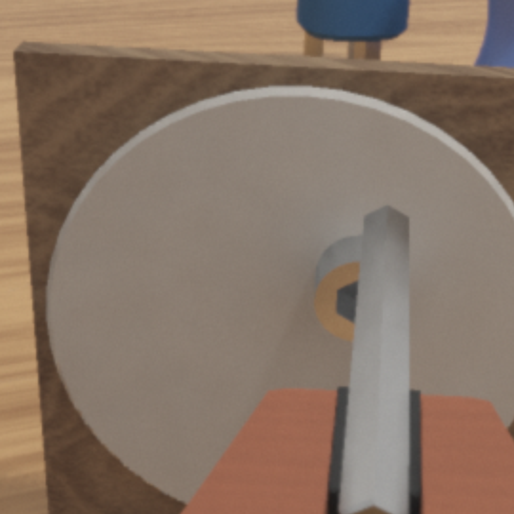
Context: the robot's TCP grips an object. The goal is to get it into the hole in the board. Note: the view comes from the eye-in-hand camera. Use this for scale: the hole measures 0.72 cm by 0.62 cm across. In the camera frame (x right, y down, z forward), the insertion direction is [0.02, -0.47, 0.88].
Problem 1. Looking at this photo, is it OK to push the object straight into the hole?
Not yet. Swing the object's tail end 3° right, pivoting on its tip. Roll it 2° clockwise, as seen from its tail end. Move the object 4 mm left and 15 mm farther from the camera. Then push it straight in.
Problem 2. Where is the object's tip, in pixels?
(386, 227)
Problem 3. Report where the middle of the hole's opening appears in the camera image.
(359, 302)
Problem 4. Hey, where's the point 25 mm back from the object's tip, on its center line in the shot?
(381, 331)
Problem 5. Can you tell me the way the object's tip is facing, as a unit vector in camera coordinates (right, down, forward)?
[0.07, -0.49, 0.87]
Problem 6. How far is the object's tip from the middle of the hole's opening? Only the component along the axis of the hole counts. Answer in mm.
10 mm
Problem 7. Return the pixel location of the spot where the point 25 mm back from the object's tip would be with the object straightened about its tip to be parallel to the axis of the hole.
(394, 326)
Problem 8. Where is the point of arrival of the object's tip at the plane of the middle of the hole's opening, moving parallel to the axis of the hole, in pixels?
(383, 194)
